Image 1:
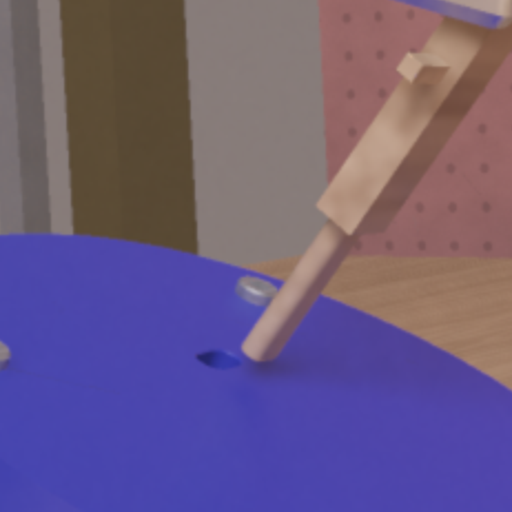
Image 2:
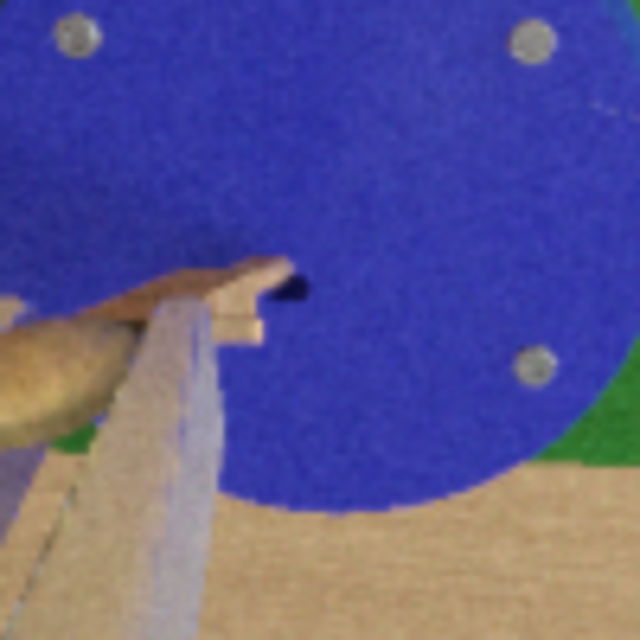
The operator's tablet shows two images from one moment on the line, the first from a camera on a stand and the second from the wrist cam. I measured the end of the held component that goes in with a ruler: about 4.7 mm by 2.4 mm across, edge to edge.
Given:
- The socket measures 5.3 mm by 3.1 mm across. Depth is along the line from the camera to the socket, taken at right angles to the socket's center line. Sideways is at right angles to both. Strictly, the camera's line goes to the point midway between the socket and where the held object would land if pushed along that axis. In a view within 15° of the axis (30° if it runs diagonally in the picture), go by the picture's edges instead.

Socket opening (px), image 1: [219, 359]
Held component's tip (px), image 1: [258, 352]
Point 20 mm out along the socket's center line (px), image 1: [290, 165]
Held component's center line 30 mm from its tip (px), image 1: [437, 92]
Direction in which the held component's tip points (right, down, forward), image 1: [-0.52, 0.78, 0.34]
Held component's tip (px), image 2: [269, 266]
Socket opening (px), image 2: [283, 287]
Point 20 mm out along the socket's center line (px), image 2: [235, 368]
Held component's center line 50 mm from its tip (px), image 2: [60, 371]
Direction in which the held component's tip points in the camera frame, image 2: [0.11, -0.12, 0.99]
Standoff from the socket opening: 2 mm
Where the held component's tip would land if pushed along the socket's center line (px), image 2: [274, 259]
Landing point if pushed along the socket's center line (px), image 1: [250, 373]

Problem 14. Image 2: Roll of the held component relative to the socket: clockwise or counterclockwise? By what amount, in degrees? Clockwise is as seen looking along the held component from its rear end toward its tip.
0°

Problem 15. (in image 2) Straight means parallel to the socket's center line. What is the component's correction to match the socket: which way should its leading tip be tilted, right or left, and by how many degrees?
Left, 10 degrees

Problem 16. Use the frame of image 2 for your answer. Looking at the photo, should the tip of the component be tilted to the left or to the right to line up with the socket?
To the left.

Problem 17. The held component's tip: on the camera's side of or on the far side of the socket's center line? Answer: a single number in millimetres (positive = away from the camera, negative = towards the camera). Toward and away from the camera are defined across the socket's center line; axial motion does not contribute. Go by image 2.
-2

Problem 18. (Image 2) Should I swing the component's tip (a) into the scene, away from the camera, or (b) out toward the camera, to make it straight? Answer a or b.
b

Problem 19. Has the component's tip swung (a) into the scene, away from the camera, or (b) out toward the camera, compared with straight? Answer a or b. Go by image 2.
a

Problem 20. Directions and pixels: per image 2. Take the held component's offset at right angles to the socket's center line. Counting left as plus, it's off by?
2 mm

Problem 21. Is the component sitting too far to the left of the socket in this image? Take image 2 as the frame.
Yes

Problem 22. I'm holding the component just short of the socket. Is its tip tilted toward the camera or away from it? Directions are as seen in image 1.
Away from the camera.
